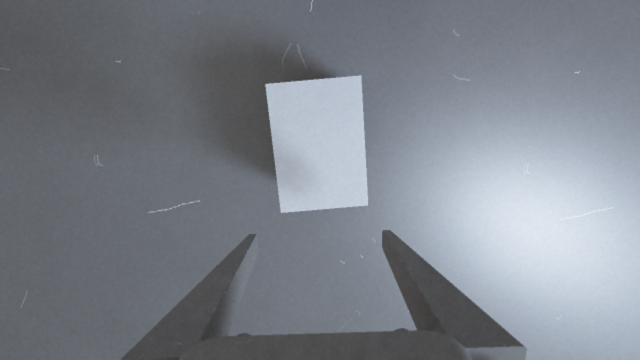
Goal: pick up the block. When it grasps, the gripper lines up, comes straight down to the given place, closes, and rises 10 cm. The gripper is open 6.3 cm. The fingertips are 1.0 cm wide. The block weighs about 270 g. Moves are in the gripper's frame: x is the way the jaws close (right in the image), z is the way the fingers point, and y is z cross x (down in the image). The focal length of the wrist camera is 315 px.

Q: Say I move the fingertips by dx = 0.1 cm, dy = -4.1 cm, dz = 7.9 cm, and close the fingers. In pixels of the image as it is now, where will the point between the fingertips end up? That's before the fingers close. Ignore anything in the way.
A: [318, 141]

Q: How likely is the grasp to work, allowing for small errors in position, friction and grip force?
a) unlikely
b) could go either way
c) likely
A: c

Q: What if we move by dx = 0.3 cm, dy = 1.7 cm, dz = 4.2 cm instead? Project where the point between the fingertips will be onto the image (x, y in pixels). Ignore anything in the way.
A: [324, 237]

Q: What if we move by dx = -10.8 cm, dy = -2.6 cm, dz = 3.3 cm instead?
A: [134, 181]

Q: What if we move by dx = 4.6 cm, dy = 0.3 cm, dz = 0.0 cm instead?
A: [409, 242]

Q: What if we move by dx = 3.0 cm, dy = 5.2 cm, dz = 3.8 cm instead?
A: [366, 287]
